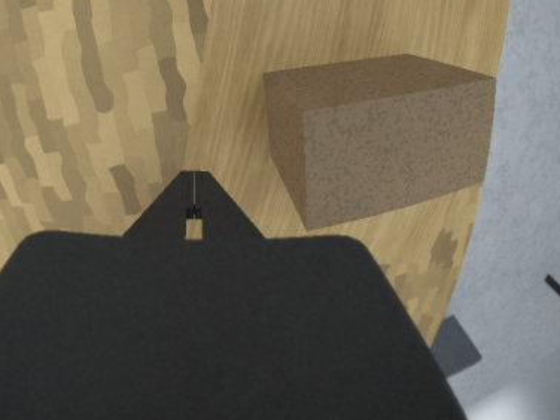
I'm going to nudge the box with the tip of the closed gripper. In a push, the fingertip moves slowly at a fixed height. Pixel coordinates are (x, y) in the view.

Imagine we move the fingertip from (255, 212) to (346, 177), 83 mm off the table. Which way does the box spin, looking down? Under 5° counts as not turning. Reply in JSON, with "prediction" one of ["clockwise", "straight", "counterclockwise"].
{"prediction": "straight"}
